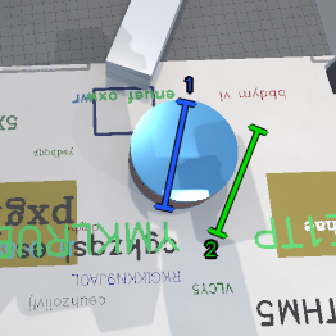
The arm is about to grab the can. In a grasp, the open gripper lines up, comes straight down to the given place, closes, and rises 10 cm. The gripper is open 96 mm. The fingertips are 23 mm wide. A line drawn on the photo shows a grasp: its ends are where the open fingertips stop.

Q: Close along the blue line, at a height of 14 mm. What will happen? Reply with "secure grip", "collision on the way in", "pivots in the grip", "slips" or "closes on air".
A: secure grip
